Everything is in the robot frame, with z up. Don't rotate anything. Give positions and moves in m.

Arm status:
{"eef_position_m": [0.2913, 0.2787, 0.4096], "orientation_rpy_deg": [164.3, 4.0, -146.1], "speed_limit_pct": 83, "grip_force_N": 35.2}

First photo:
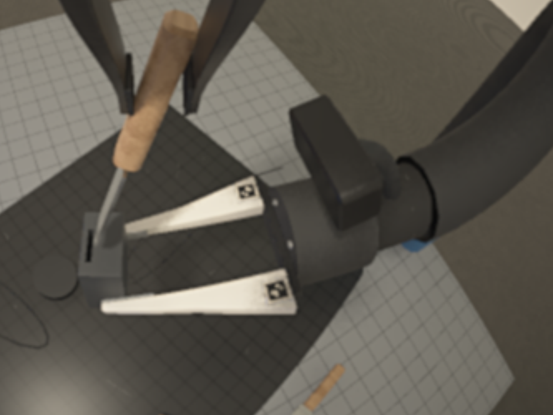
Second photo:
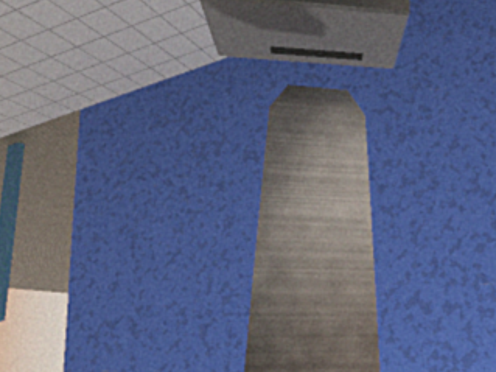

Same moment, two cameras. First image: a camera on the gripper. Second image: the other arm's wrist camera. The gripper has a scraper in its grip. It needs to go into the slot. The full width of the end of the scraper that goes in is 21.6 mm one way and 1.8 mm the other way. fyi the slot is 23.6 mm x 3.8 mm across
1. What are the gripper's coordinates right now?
[0.2913, 0.2787, 0.4096]
